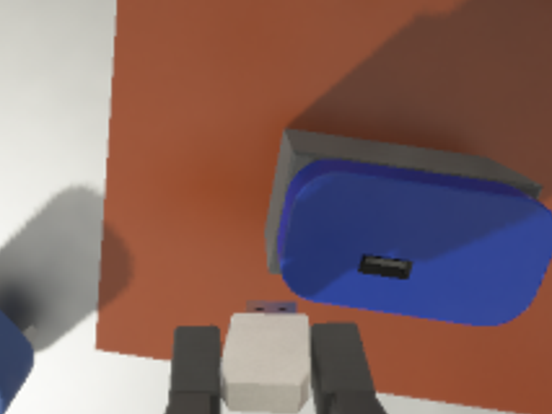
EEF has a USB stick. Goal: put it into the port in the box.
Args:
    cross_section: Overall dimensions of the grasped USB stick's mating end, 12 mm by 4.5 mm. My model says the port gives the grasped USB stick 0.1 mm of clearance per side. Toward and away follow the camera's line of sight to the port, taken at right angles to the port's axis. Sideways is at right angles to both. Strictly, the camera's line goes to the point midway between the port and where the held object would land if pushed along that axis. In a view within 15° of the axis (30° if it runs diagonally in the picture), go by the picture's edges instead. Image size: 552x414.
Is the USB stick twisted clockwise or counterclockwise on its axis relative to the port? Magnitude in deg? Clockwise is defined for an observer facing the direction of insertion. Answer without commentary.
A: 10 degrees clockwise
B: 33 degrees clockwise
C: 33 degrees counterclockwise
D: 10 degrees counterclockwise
D

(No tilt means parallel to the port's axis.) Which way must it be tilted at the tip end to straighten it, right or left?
left

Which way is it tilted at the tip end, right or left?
right

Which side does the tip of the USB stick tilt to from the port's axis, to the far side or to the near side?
far side

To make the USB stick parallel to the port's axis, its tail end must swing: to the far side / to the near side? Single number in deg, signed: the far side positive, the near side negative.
2

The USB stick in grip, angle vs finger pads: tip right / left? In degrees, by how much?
right, 6 degrees
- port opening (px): [385, 267]
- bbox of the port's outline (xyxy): [357, 253, 414, 280]
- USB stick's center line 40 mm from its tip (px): [263, 389]
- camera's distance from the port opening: 16.0 cm
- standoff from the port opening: 5 mm
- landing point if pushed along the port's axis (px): [270, 302]
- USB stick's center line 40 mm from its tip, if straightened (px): [279, 391]
